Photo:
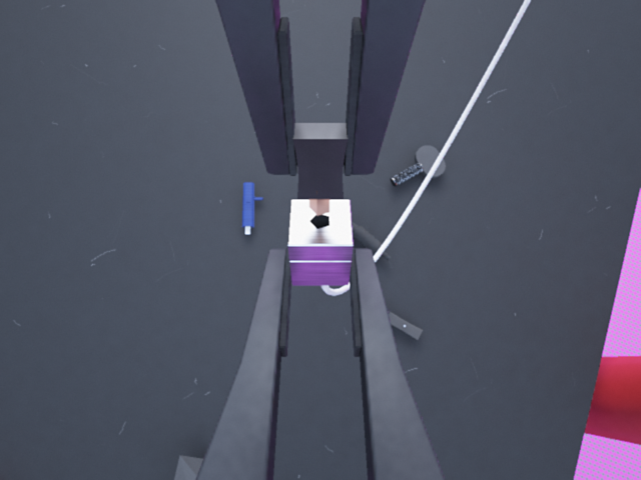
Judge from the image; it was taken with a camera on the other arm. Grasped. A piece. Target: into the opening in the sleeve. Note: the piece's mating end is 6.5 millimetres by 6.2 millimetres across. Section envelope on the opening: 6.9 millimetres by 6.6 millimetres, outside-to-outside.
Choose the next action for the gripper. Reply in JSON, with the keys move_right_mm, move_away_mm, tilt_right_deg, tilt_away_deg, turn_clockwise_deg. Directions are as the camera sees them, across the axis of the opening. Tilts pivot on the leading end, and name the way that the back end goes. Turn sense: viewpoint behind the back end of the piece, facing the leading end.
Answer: {"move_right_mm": 0.0, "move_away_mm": 0.0, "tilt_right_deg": 0, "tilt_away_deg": 0, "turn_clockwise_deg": 0}

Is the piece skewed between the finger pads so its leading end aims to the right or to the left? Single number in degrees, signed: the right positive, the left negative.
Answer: 0
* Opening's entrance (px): [320, 220]
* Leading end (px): [320, 208]
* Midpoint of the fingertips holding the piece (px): [320, 167]
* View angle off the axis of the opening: 42 degrees
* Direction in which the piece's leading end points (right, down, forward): [0.00, 0.62, 0.78]
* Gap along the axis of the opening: 5.9 mm
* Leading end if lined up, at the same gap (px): [320, 208]
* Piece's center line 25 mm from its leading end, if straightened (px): [320, 138]
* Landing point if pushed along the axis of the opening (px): [320, 220]
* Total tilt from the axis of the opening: 0 degrees
